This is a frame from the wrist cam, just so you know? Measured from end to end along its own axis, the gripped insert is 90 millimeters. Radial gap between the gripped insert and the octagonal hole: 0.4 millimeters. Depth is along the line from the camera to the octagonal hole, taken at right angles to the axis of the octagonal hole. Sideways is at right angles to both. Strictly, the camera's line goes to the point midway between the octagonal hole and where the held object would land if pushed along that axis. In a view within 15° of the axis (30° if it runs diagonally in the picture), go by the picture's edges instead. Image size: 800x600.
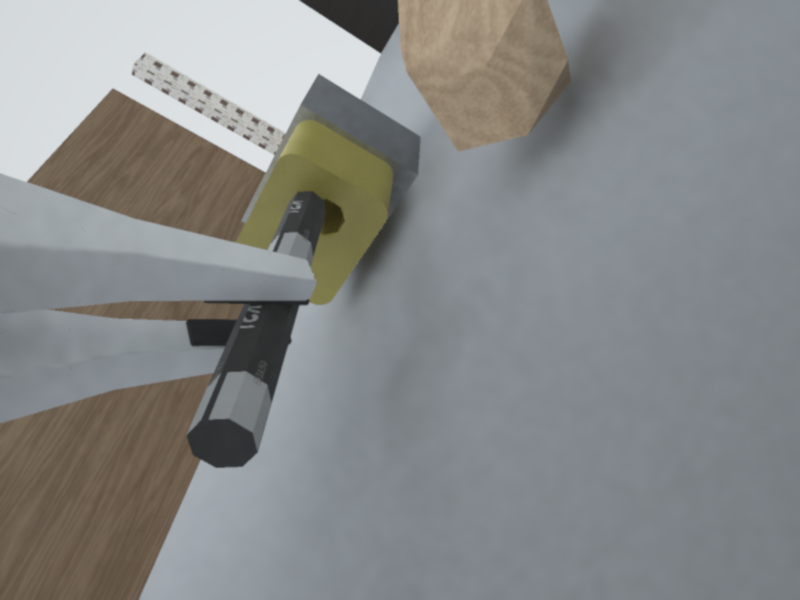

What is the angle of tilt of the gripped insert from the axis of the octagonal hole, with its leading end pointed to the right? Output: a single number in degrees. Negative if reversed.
-1
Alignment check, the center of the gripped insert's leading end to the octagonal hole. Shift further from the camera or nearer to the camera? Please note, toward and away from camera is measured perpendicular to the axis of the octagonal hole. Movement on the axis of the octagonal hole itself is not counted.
Further
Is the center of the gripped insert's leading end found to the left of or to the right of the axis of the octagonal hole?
Left
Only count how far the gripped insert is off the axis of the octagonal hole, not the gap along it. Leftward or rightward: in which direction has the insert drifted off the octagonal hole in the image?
Leftward
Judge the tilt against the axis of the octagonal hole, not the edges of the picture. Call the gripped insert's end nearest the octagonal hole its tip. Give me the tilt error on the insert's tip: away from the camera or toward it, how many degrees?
Away from the camera, 6°
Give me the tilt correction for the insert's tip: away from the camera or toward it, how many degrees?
Toward the camera, 6°
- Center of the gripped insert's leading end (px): [307, 207]
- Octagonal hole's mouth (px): [324, 218]
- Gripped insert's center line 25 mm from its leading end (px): [293, 247]
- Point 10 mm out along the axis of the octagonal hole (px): [319, 236]
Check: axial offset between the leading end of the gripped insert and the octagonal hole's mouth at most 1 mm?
Yes
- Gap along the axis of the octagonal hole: 1 mm
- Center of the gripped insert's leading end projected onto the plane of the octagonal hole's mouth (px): [307, 206]
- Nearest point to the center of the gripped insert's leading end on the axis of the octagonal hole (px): [324, 219]
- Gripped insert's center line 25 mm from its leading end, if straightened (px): [289, 255]
